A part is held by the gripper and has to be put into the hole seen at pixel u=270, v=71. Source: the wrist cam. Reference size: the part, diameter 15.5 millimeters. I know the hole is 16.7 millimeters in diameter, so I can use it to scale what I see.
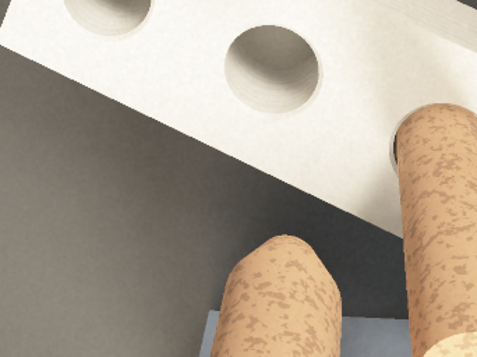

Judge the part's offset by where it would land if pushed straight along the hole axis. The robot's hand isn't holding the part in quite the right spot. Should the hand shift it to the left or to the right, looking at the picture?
It should shift it to the left.

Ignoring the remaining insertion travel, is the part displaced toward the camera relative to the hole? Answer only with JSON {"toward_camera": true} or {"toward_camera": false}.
{"toward_camera": false}

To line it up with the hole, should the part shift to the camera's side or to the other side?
the camera's side
